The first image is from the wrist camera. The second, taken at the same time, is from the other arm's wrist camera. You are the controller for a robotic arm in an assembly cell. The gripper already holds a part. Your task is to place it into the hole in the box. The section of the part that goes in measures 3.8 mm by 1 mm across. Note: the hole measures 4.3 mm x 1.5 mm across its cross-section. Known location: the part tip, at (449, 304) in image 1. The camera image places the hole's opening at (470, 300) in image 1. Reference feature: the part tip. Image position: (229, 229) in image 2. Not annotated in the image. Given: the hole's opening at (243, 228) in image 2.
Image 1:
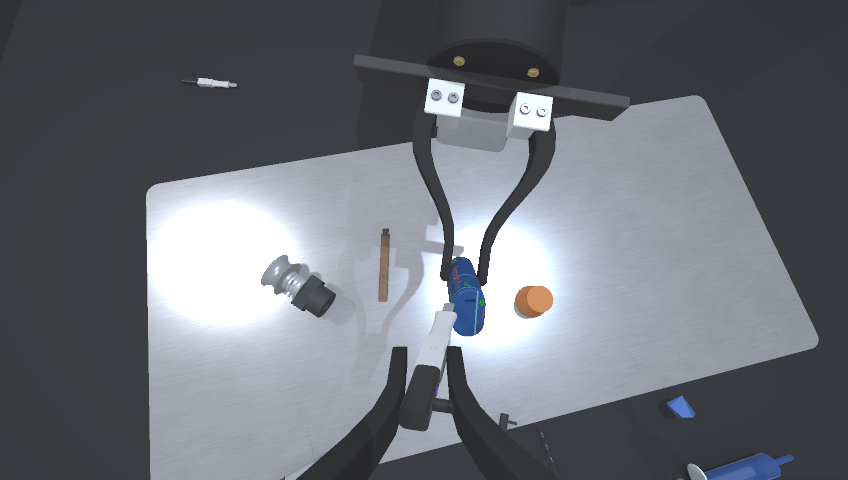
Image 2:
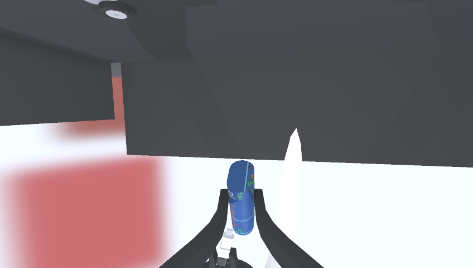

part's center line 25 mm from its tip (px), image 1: (438, 340)
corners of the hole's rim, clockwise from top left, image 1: (464, 298), (475, 299), (475, 302), (464, 302)
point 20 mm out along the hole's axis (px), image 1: (477, 326)
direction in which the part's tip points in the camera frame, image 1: [0.19, -0.28, 0.94]
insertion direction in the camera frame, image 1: [-0.01, -0.26, 0.97]
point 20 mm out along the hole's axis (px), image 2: (244, 243)
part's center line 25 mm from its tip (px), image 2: (225, 245)
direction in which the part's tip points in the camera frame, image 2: [0.15, -0.75, -0.64]
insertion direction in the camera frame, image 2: [-0.04, -0.80, -0.60]
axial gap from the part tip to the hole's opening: 3 mm
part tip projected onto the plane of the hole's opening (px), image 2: (229, 226)
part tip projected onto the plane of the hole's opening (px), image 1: (449, 300)
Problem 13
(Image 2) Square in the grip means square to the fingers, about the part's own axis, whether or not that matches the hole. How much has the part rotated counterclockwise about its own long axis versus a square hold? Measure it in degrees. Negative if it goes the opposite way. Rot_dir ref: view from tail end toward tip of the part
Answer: 0
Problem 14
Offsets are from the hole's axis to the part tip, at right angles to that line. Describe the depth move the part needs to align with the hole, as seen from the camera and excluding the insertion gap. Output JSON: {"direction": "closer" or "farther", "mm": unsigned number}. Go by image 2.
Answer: {"direction": "closer", "mm": 2}
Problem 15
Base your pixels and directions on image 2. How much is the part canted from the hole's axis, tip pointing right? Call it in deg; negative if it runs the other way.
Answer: 11
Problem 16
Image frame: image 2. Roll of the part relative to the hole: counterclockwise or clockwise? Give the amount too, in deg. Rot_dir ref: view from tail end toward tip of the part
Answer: 2 degrees counterclockwise
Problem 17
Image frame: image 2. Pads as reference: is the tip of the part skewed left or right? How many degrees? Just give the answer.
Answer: 12 degrees right
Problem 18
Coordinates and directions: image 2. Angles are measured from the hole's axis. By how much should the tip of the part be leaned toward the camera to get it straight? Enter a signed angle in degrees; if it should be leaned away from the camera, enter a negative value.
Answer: -5°
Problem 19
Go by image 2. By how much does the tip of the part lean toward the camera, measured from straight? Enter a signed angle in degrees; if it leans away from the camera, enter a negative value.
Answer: 5°
